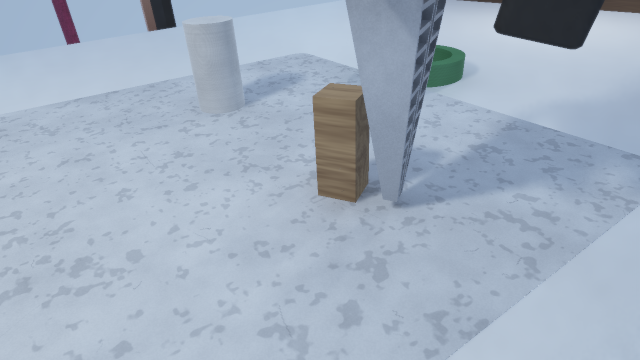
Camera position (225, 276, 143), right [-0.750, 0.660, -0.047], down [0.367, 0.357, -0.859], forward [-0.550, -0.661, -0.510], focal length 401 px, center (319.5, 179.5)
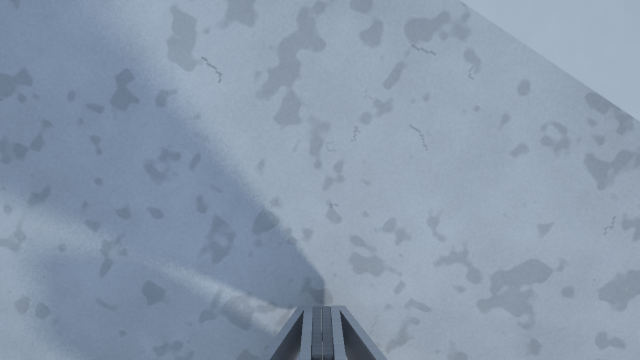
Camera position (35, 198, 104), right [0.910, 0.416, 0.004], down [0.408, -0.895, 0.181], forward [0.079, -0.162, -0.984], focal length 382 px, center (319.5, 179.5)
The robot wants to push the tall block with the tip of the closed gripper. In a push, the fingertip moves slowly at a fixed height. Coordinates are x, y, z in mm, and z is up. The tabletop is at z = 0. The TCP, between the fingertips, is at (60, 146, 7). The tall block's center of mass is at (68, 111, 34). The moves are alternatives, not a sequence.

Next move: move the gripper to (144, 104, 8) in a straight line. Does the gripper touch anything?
Yes.

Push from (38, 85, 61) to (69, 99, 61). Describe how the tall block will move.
It starts to tip over.
